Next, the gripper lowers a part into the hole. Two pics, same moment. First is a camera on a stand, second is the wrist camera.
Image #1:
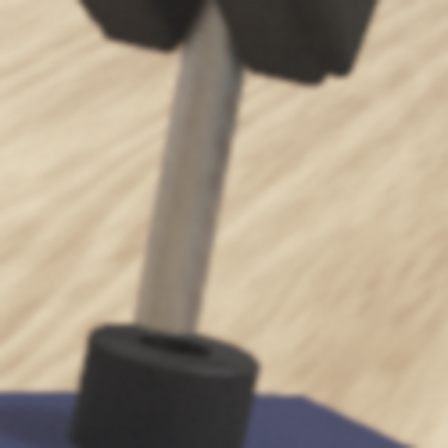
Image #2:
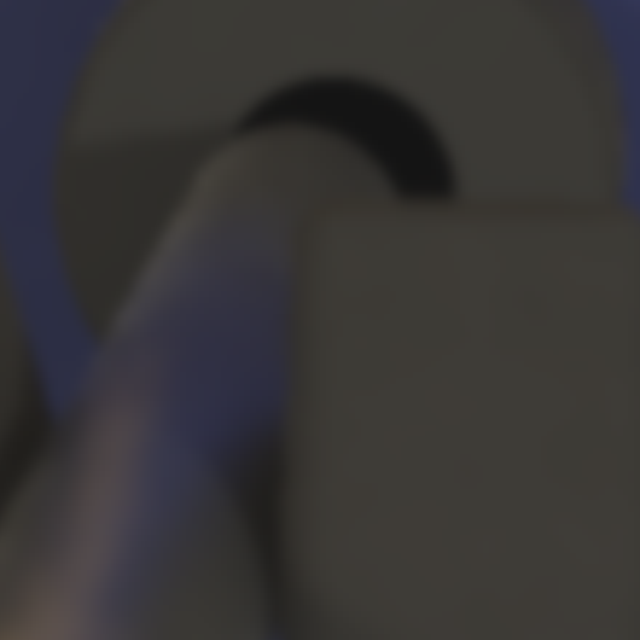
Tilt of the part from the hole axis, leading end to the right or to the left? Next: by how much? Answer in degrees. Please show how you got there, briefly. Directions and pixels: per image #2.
Leading end at (293, 236)
30 mm back along its center line: (174, 501)
If it were straight, that would be at (199, 498)
The difference has a component of 25.2 px to the left
At about 48.0 px/mm, that's 25.2 / 48.0 = 0.5 mm
Its tail end leans asin(0.5 / 30) = 1° that way, so its leading end points to the right
Answer: 1° right
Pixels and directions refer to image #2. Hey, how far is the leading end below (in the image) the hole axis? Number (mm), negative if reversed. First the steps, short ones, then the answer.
Leading end at (293, 236), hole at (335, 197)
Gap along the axis ≈ 1.7 mm
Pushed straight in, it lands at (297, 224)
Its miss has a component of 27.6 px toward the bottom of the picture
Scale that way ≈ 37.9 px/mm
Offset = 27.6 / 37.9 = 0.7 mm
Answer: +0.7
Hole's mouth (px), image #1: (175, 345)
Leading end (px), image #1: (165, 324)
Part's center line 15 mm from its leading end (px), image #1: (196, 155)
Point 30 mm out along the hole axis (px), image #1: (244, 5)
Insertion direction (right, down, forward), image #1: [-0.15, 0.95, 0.27]
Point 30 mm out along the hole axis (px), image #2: (254, 445)
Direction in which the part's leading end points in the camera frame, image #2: [0.11, 0.02, 0.99]
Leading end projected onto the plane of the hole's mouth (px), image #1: (161, 343)
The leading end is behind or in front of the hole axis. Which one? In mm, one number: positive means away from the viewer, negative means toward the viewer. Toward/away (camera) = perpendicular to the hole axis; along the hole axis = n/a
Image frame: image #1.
-0.4
